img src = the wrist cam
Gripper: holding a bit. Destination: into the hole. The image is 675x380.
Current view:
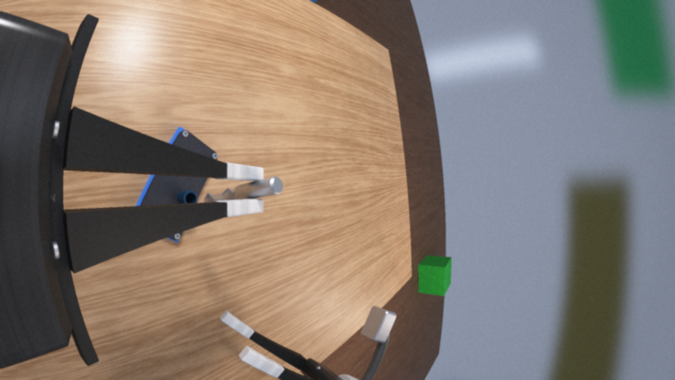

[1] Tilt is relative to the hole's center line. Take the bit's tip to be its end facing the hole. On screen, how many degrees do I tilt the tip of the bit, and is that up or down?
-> 8°, up
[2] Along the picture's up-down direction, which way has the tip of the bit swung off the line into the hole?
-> Downward
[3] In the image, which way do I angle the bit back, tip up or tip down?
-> Tip up
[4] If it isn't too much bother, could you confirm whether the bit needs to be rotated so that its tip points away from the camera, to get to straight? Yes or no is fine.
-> Yes
